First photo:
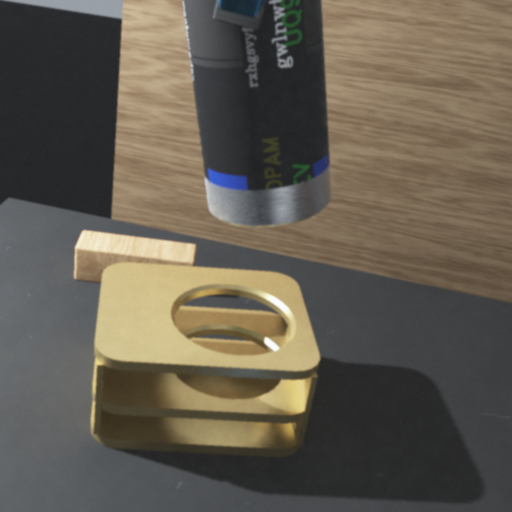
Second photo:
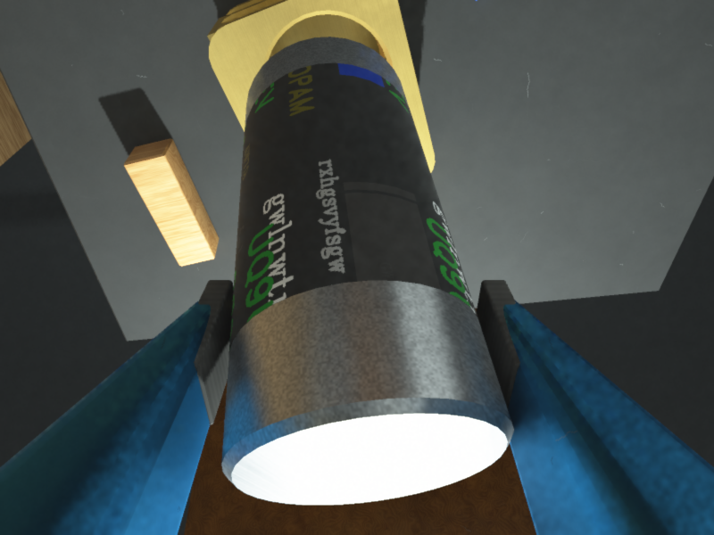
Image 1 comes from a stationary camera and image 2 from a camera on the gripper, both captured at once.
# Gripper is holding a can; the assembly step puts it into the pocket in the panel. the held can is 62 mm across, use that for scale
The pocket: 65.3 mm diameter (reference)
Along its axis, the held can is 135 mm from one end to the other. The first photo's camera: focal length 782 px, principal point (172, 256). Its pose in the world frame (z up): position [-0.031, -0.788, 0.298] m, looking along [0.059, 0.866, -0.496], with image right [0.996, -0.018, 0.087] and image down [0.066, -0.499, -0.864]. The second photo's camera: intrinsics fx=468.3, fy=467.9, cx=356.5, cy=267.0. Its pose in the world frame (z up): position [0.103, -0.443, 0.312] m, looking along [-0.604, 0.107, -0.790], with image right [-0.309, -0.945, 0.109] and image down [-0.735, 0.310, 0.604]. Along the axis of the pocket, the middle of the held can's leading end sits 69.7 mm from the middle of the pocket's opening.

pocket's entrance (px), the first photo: (233, 317)
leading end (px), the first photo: (269, 203)
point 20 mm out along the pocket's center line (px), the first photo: (238, 286)
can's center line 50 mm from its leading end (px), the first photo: (261, 107)
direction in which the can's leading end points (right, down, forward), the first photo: [0.14, 0.89, 0.44]
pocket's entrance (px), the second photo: (328, 84)
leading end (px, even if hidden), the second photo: (327, 114)
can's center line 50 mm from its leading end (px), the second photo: (337, 200)
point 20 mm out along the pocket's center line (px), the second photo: (331, 96)
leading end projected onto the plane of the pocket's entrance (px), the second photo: (319, 67)
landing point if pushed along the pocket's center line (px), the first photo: (250, 316)

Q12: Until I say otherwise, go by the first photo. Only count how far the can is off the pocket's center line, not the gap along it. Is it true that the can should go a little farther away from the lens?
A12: No

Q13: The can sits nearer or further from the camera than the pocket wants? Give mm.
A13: Further, 3 mm.

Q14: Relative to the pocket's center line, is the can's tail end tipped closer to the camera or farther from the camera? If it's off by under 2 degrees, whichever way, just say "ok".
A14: ok

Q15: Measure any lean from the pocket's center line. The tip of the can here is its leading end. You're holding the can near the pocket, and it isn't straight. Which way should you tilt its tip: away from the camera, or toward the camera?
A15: away

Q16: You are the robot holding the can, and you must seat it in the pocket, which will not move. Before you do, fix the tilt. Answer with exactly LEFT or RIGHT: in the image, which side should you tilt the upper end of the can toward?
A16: RIGHT

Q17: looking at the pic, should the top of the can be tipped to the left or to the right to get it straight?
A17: right

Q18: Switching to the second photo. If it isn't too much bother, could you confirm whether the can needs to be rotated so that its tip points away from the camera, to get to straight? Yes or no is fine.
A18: Yes

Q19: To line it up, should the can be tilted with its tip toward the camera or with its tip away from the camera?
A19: Tilt it 13° with its tip away from the camera.
